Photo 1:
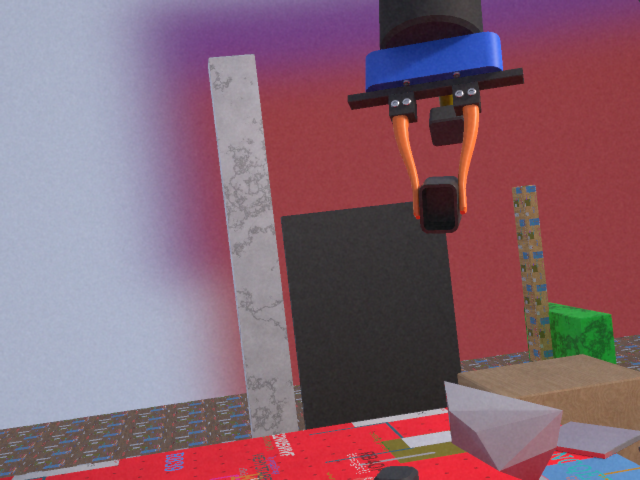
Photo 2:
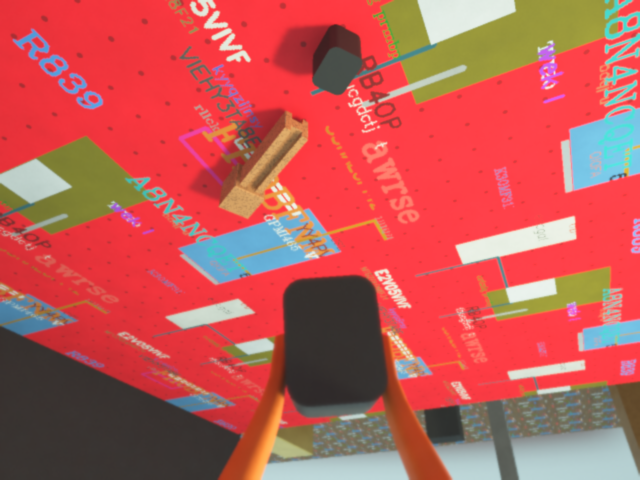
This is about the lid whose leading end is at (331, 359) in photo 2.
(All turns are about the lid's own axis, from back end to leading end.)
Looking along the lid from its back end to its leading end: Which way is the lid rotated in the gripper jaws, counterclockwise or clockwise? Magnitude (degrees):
5° counterclockwise
